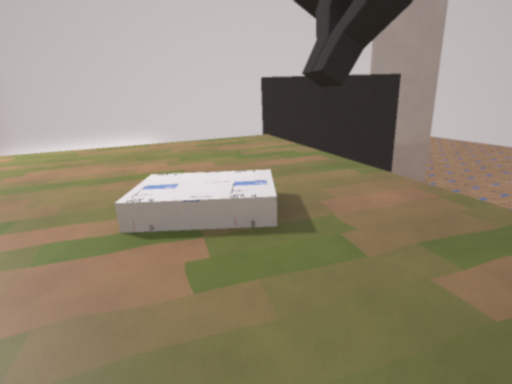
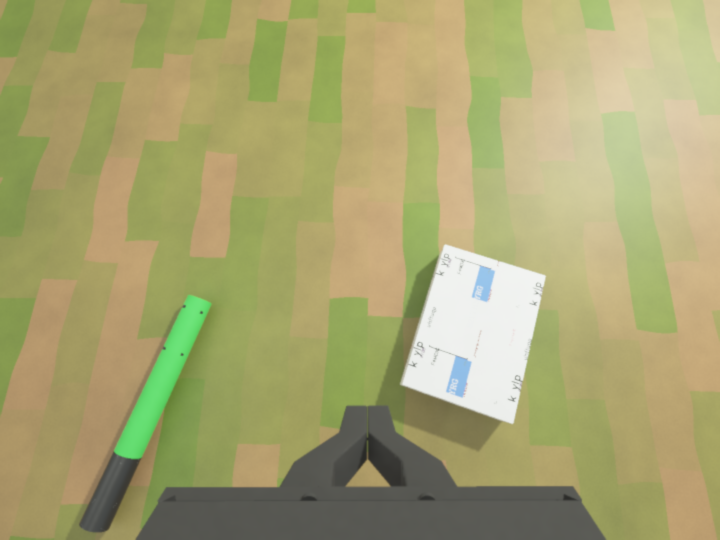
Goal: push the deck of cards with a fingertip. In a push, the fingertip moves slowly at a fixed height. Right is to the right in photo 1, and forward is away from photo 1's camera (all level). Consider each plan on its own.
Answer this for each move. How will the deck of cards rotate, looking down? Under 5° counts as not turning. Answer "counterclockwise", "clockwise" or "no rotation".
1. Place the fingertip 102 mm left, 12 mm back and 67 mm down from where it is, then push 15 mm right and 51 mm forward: clockwise
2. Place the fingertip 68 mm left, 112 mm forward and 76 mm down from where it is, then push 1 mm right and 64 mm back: no rotation
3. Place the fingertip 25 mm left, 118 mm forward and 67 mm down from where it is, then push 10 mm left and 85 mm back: clockwise
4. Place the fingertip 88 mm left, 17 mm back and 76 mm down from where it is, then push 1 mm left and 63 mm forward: clockwise
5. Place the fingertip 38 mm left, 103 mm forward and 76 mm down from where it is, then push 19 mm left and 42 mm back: clockwise
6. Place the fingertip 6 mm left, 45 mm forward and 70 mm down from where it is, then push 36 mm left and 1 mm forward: no rotation
